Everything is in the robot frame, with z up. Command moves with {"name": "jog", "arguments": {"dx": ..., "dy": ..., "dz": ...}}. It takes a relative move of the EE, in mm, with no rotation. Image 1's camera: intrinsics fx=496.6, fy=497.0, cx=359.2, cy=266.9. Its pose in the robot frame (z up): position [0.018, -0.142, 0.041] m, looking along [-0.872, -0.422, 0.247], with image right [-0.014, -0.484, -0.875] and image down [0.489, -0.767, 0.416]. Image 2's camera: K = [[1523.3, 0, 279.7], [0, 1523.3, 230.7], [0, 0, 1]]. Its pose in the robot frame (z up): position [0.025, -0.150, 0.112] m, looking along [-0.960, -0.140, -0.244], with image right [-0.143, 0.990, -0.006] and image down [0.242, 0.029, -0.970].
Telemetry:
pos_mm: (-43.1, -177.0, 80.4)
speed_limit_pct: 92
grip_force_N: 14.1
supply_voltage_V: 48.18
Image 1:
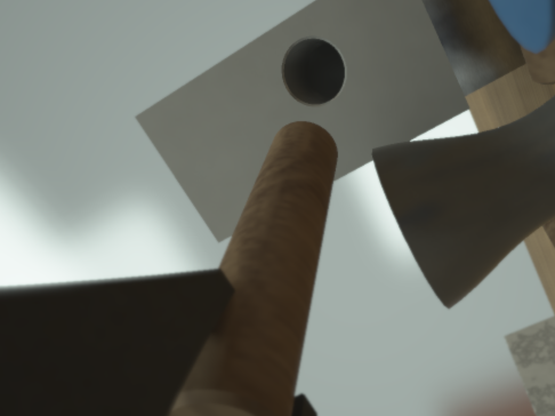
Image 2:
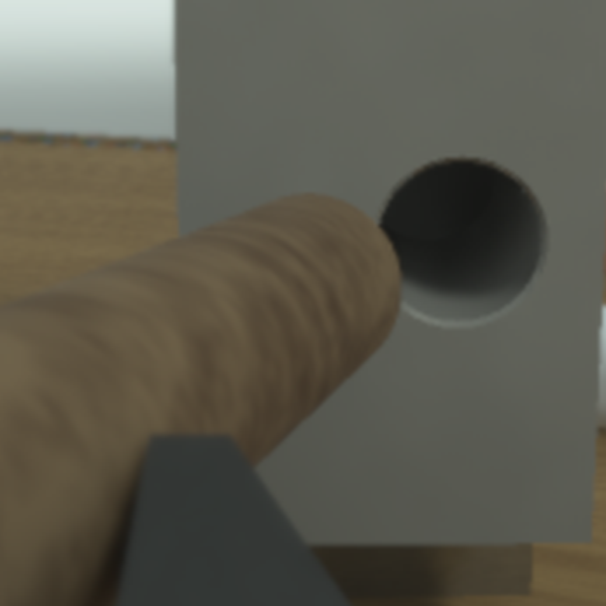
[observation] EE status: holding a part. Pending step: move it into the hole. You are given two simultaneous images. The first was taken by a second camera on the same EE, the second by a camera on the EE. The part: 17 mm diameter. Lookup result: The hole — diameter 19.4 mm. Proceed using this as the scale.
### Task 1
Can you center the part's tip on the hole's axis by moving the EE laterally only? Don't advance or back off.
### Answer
{"name": "jog", "arguments": {"dx": -2.5, "dy": 17.6, "dz": -5.9}}
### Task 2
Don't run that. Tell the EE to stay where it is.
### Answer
{"name": "jog", "arguments": {"dx": 0.0, "dy": 0.0, "dz": 0.0}}
